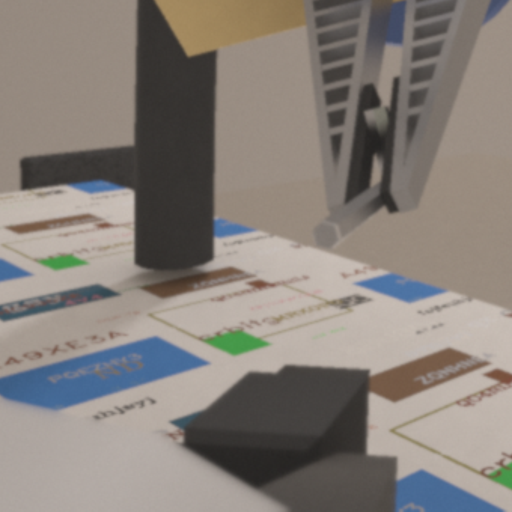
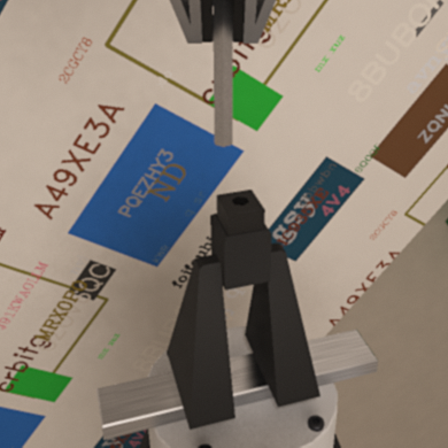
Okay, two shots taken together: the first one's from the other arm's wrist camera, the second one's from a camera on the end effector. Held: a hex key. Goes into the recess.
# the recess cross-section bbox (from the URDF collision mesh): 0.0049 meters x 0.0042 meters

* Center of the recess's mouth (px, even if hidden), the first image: (327, 411)
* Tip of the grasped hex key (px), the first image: (325, 235)
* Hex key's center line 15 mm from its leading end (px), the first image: (355, 214)
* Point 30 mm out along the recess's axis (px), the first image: (390, 334)
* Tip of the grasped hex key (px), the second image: (223, 142)
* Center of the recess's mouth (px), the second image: (240, 201)
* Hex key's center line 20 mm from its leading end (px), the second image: (223, 56)
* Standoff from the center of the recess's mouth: 25.5 mm
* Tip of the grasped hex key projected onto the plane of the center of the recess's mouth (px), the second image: (224, 238)
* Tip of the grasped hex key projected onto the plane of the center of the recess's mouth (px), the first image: (257, 278)

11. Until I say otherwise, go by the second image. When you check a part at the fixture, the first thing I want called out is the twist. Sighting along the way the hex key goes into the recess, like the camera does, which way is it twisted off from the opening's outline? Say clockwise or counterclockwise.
clockwise

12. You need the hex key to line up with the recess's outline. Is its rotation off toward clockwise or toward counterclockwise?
It's off toward clockwise.

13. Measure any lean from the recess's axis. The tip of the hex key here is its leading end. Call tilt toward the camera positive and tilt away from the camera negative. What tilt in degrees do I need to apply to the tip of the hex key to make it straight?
+2°

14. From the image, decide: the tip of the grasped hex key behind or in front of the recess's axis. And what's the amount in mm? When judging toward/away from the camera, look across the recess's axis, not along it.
17.0 mm in front

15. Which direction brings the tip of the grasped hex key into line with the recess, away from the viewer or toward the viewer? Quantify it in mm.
17.0 mm away

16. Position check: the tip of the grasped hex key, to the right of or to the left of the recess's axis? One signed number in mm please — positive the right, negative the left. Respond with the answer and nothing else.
-4.0

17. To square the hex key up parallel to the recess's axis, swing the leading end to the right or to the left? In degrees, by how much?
0 degrees

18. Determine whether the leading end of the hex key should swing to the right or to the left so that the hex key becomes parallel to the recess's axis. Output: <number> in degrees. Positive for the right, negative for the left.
0
